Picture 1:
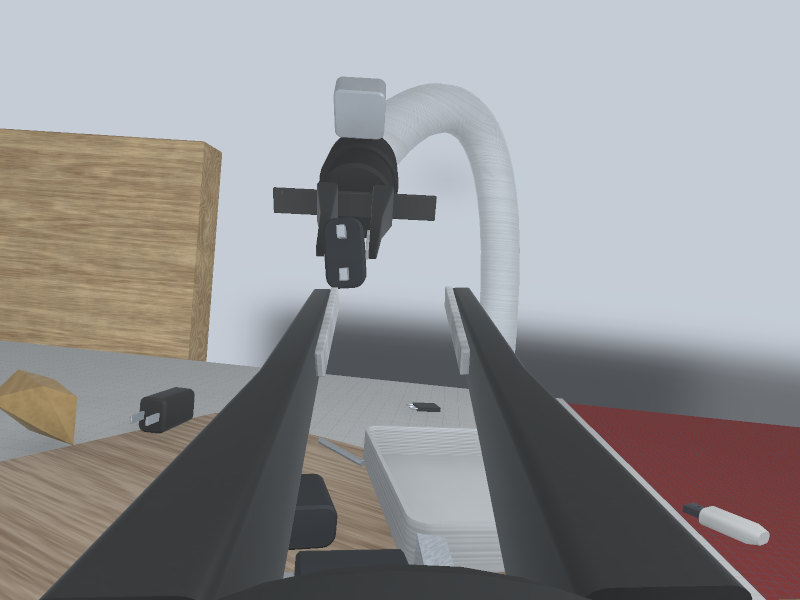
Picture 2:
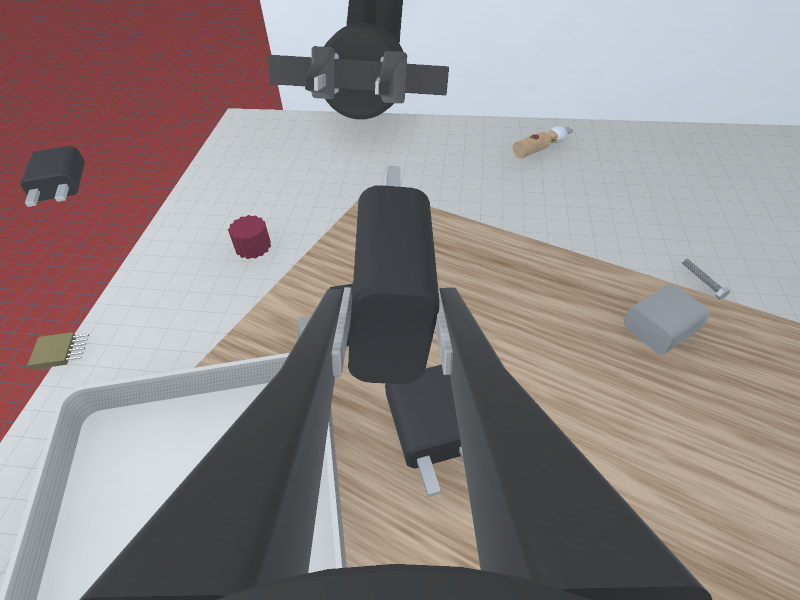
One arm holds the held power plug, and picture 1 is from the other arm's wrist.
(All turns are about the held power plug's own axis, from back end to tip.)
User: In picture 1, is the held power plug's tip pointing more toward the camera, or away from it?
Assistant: Toward
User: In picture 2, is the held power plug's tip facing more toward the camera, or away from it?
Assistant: Away
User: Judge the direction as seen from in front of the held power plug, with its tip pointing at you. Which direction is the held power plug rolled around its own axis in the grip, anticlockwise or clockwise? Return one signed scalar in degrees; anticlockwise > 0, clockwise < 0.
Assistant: 5.9
